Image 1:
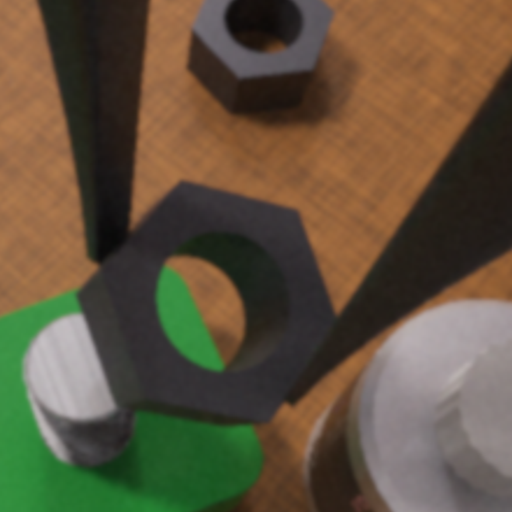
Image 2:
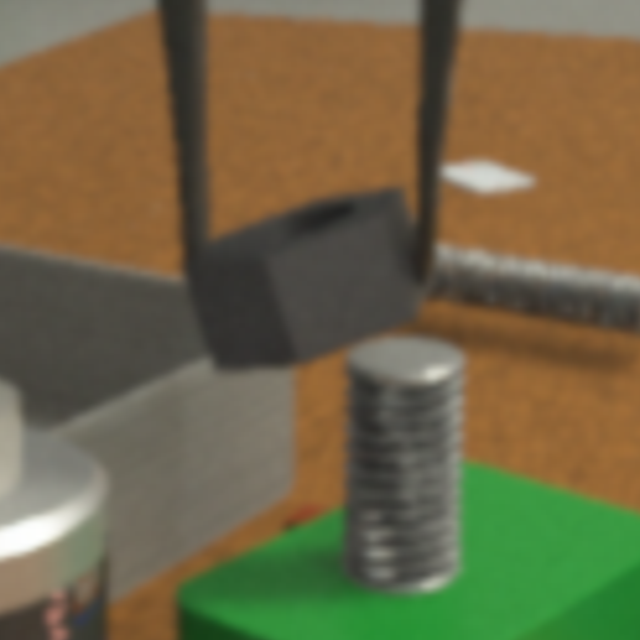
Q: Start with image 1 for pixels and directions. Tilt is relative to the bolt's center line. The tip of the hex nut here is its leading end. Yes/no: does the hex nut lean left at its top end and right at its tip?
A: no

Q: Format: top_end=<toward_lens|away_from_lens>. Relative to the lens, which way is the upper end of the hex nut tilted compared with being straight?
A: top_end=toward_lens

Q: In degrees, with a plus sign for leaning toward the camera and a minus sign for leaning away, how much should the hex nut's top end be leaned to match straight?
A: -10.4°

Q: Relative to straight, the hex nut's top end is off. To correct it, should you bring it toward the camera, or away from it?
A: away

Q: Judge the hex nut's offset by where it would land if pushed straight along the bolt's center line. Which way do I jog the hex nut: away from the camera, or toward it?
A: toward

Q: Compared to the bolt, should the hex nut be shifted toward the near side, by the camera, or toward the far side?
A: Toward the near side, 6.6 mm.

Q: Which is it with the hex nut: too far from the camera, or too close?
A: Too far from the camera, 6.6 mm.

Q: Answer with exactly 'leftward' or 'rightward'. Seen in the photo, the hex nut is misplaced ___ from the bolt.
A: rightward

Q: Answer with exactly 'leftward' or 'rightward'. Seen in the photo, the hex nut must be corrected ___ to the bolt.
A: leftward

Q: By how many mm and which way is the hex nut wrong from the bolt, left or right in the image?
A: 16.1 mm right
